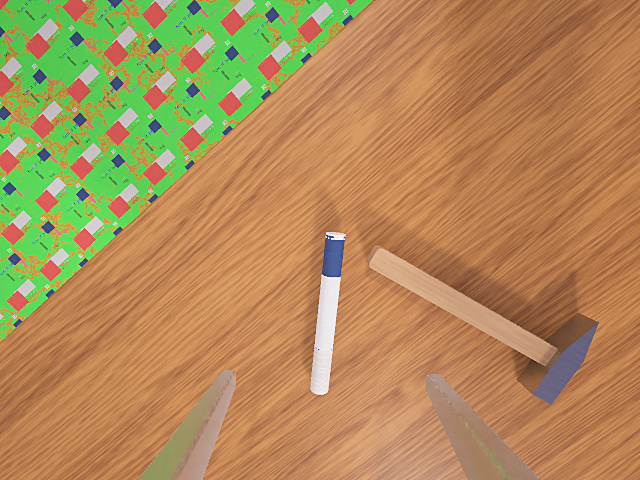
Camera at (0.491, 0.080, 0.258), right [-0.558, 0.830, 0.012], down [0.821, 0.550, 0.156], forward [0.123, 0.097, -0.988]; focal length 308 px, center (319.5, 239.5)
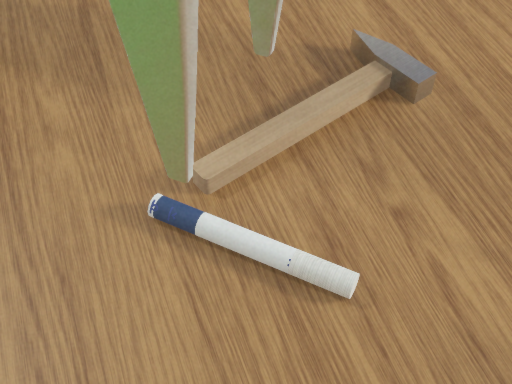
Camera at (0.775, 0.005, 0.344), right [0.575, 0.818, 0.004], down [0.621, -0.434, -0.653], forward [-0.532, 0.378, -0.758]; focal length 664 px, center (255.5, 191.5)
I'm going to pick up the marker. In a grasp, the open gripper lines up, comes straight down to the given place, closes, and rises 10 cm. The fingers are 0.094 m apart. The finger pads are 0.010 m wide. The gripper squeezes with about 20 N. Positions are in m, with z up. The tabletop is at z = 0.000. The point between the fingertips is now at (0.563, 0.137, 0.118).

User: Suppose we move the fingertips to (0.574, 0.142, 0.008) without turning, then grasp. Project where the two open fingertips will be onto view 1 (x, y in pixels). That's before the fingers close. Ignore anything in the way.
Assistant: (267, 313) and (377, 315)

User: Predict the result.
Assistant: It's held firmly, and lifts cleanly.

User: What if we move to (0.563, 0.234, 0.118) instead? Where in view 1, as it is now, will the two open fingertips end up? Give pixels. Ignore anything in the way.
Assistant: (395, 472) and (572, 474)

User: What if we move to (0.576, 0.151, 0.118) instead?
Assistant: (246, 412) and (432, 415)

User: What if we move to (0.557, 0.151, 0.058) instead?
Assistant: (280, 329) and (416, 332)

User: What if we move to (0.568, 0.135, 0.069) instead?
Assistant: (248, 336) and (392, 339)

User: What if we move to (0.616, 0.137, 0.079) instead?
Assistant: (208, 405) and (354, 407)

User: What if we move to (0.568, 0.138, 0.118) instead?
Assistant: (231, 386) and (420, 389)

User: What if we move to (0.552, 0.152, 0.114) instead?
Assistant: (273, 371) and (458, 374)
